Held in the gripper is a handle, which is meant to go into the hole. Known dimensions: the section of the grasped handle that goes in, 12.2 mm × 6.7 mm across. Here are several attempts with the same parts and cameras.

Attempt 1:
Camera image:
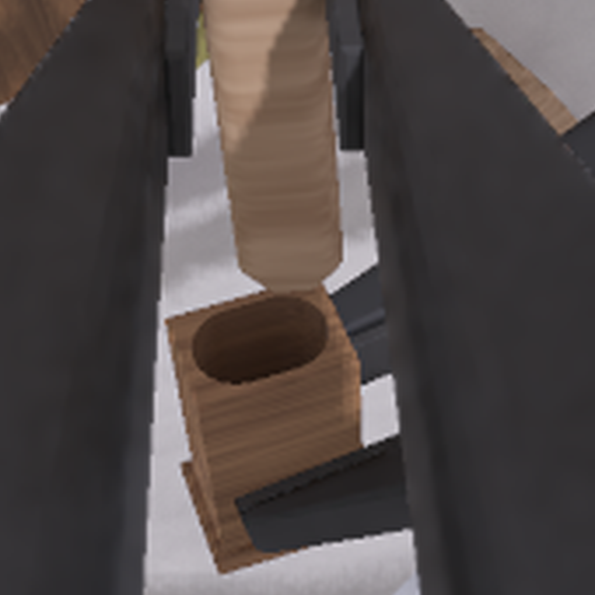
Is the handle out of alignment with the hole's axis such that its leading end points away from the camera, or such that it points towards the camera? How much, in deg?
0 degrees
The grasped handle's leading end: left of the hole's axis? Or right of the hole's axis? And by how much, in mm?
right, 4.6 mm
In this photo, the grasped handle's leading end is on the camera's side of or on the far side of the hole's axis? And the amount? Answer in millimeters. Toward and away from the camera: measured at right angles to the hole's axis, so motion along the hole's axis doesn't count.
far side, 1.5 mm
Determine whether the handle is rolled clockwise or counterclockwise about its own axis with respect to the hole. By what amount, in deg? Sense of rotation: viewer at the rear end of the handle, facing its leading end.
clockwise, 17 degrees
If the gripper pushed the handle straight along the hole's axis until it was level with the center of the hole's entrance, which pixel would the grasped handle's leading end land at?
[296, 325]

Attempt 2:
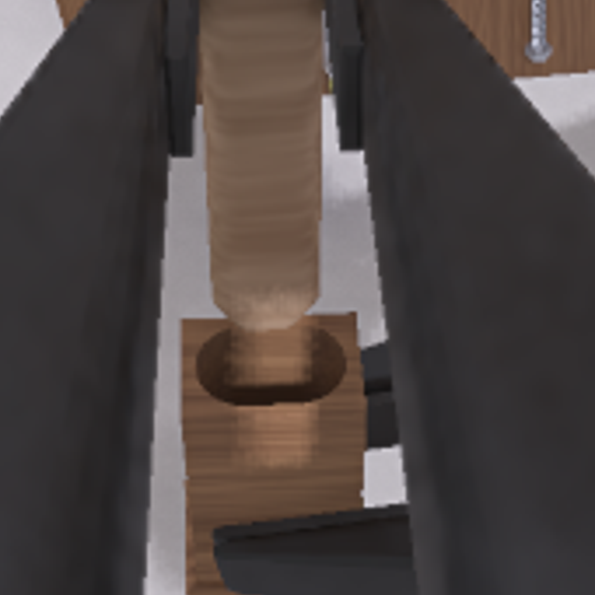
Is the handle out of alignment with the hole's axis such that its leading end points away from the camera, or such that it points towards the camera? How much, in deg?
towards, 4 degrees
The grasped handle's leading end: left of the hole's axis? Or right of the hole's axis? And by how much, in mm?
left, 0.3 mm
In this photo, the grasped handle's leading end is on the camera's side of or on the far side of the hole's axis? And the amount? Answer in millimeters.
far side, 6.6 mm
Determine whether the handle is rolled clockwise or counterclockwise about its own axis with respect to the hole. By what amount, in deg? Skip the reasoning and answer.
counterclockwise, 3 degrees
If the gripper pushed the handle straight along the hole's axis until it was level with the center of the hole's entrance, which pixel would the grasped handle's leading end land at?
[266, 318]

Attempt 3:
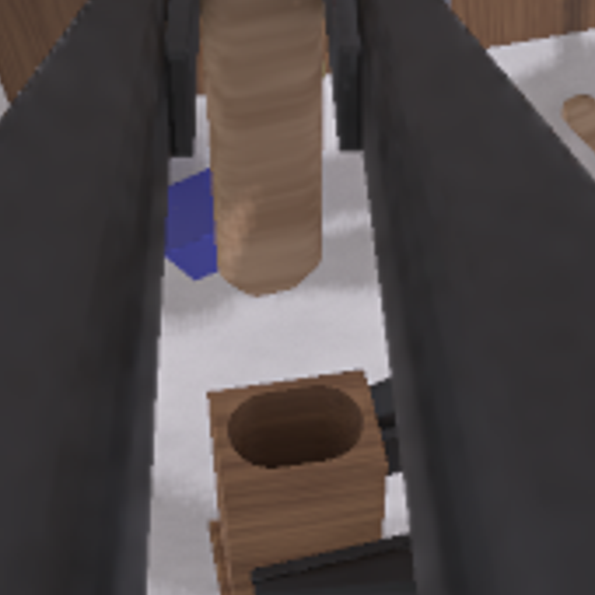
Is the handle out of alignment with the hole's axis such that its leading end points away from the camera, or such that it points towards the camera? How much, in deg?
0 degrees
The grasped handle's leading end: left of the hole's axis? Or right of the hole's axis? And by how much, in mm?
left, 2.5 mm
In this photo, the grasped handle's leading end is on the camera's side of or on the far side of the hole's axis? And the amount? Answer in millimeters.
far side, 7.3 mm
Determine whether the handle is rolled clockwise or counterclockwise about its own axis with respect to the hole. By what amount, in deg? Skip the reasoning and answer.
counterclockwise, 6 degrees
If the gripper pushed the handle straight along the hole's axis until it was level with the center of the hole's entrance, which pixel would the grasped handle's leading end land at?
[274, 378]

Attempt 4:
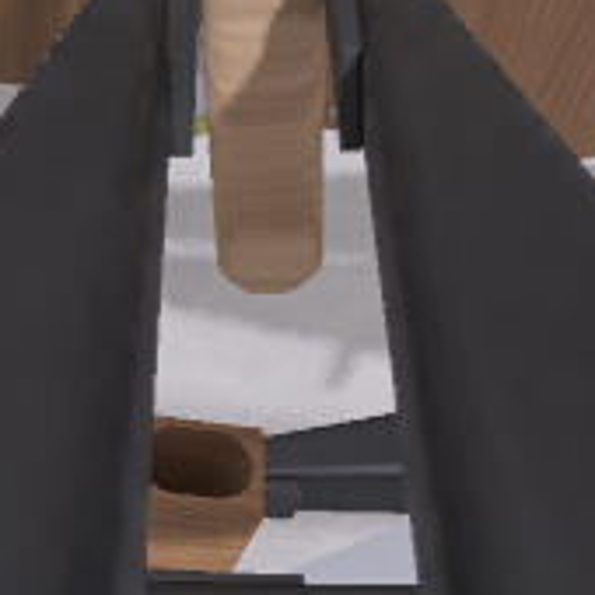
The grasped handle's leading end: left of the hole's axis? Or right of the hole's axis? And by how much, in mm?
left, 1.4 mm
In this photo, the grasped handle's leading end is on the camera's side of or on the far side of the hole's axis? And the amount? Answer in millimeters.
camera's side, 5.0 mm
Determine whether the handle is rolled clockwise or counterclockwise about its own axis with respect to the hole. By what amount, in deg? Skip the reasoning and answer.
counterclockwise, 2 degrees
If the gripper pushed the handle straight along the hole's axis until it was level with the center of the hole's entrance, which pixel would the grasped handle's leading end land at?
[174, 484]

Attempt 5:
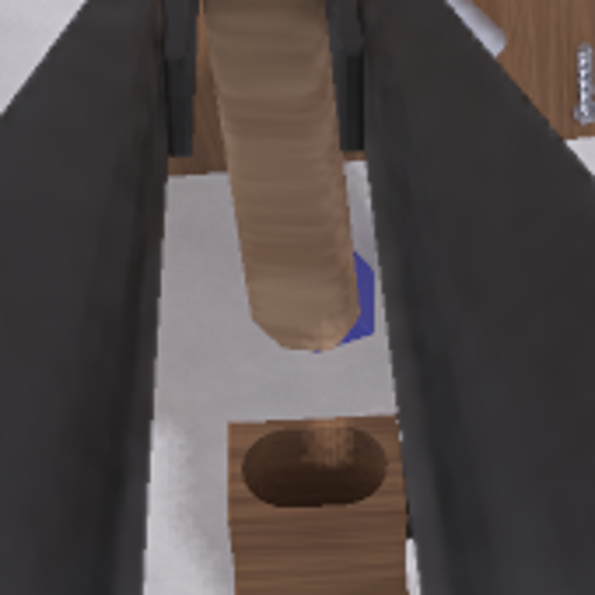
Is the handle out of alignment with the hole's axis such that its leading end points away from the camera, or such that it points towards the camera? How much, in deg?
towards, 8 degrees
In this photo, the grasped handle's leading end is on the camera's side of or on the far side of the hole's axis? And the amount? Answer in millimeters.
far side, 7.4 mm
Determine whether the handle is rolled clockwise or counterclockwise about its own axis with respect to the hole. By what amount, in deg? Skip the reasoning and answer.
clockwise, 13 degrees
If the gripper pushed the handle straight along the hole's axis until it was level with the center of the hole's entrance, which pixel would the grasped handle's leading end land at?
[312, 416]

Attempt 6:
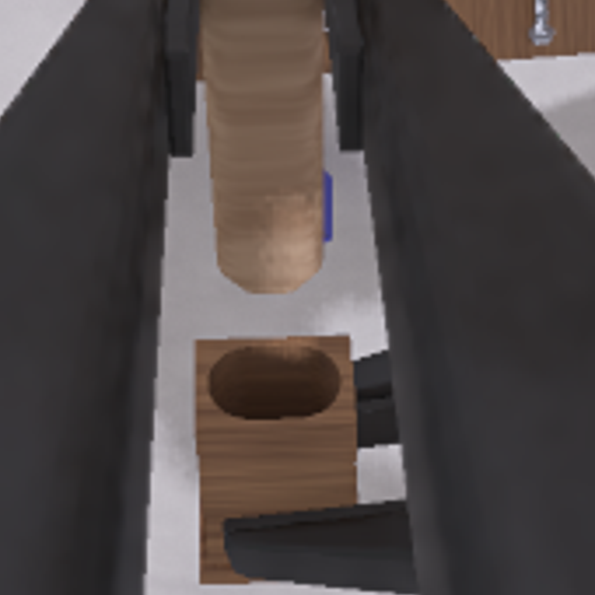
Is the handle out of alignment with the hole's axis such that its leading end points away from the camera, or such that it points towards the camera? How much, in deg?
0 degrees
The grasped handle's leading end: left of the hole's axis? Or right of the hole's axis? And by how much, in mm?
0.0 mm
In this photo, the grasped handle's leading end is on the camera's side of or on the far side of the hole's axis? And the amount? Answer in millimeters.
0.0 mm
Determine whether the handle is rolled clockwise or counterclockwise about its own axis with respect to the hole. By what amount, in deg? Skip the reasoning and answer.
0 degrees
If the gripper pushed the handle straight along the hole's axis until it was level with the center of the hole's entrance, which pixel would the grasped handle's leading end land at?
[274, 382]

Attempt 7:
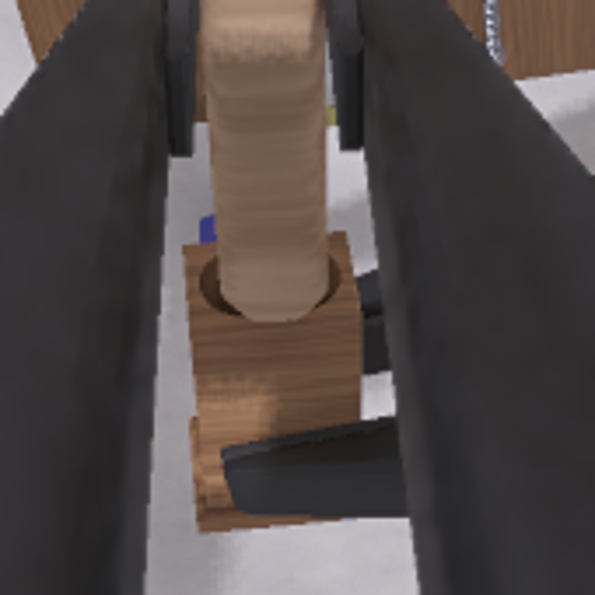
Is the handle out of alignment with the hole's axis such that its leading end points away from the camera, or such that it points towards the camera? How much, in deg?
0 degrees
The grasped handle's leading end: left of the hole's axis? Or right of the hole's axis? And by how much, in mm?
right, 0.5 mm
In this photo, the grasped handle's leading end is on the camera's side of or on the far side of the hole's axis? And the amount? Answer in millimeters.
camera's side, 6.9 mm
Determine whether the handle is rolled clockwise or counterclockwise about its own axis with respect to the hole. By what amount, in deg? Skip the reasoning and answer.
clockwise, 4 degrees
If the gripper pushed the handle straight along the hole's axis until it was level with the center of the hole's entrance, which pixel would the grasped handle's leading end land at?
[275, 322]

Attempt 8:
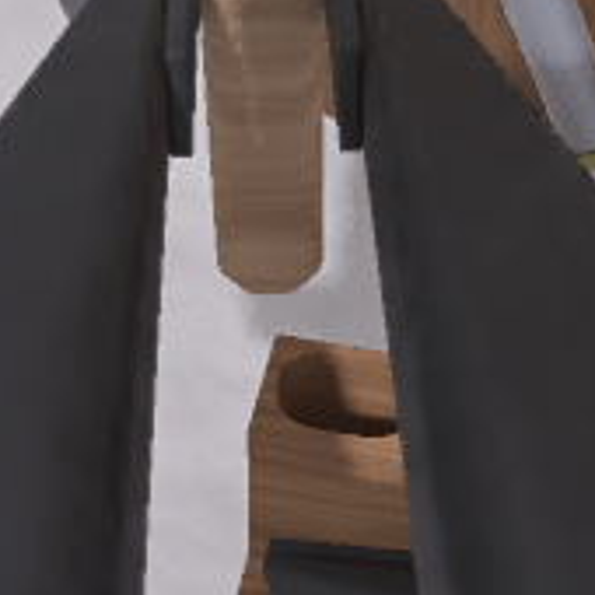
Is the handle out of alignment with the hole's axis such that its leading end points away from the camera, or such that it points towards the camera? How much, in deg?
away, 3 degrees
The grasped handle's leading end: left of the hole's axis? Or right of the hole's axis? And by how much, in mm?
left, 9.3 mm
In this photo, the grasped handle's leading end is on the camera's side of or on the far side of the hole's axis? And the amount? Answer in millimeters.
far side, 12.1 mm
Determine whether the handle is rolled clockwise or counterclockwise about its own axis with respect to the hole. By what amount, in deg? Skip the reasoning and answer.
counterclockwise, 13 degrees
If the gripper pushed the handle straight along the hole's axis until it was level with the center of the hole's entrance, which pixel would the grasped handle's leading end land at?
[270, 311]
